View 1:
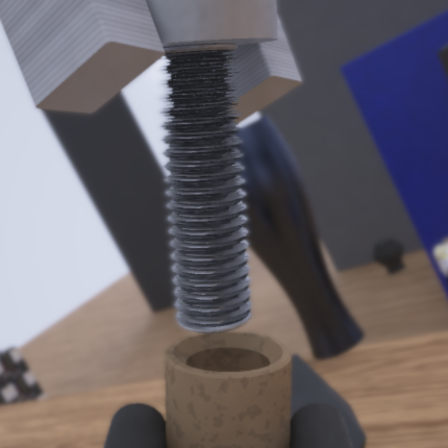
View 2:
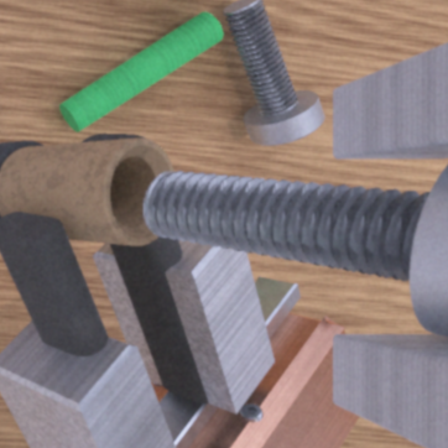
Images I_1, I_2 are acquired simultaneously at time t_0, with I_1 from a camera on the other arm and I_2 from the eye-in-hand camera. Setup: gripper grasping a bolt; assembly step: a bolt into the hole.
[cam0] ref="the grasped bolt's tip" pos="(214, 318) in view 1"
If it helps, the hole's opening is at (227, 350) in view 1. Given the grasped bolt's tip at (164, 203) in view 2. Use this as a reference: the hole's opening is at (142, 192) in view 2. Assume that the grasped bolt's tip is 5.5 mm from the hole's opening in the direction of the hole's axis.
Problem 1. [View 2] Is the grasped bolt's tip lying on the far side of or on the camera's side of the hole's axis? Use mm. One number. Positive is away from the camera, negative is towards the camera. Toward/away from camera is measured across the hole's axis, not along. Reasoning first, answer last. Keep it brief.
View 2: tip at (164, 203), hole at (142, 192)
View 1: tip at (214, 318), hole at (227, 350)
Let g be the gap along the axis, d the offset away from view 2's camera, and s the offset downward in view 2
s ≈ 2.0 mm
In view 2 it looks 3.6 mm out along the axis: 0.79 g + 0.62 d - 0.01 s = 3.6
In view 1 it looks 4.8 mm out along the axis: 0.94 g - 0.21 d - 0.29 s = 4.8
Solving: g = 5.5 mm, d = -1.1 mm
Answer: -1.1
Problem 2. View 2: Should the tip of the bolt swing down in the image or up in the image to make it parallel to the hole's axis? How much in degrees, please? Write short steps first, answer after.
Tip at (164, 203)
30 mm back along its center line: (359, 229)
If it were straight, that would be at (362, 208)
The difference has a component of 21.5 px down in the image
At about 7.4 px/mm, that's 21.5 / 7.4 = 2.9 mm
Its back end leans asin(2.9 / 30) = 6° that way, so its tip points up in the image
Answer: 6° down
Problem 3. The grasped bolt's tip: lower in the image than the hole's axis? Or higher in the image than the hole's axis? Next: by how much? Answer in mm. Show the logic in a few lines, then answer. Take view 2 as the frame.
Tip at (164, 203), hole at (142, 192)
Gap along the axis ≈ 5.5 mm
Pushed straight in, it lands at (138, 202)
Its miss has a component of 10.8 px down in the image
Scale that way ≈ 5.44 px/mm
Offset = 10.8 / 5.44 = 2.0 mm
Answer: 2.0 mm lower
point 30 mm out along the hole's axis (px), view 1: (228, 158)
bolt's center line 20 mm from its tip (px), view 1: (205, 191)
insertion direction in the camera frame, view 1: [0.00, 0.98, 0.18]
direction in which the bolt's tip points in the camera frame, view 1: [0.06, 0.97, 0.25]
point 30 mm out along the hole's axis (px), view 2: (323, 193)
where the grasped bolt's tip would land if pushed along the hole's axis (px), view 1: (214, 352)
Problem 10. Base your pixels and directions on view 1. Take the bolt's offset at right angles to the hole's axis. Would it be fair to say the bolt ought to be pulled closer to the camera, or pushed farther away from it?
pushed
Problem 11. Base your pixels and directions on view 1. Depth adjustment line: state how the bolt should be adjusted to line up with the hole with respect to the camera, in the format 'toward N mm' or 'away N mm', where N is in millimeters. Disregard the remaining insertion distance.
away 0.9 mm
